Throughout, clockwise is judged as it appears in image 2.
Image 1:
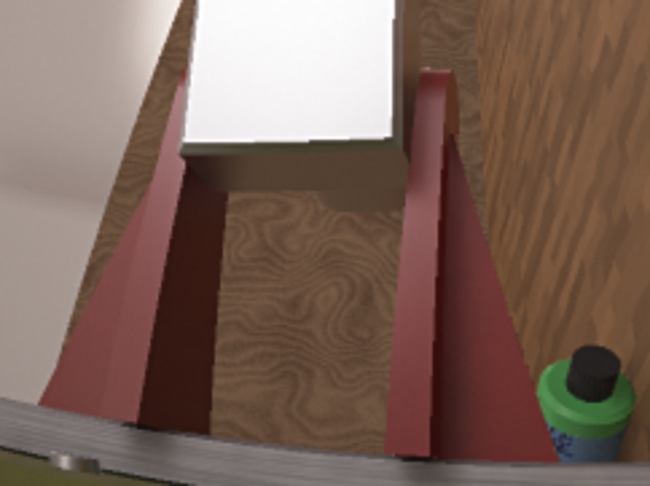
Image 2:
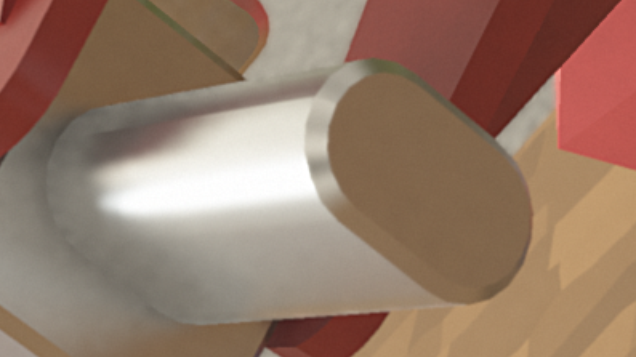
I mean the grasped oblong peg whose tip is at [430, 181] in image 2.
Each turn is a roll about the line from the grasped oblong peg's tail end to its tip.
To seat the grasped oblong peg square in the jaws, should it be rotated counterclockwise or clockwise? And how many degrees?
5° counterclockwise
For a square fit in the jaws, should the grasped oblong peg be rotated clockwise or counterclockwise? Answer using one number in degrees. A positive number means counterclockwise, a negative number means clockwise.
5
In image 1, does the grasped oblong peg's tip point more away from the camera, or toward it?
Away
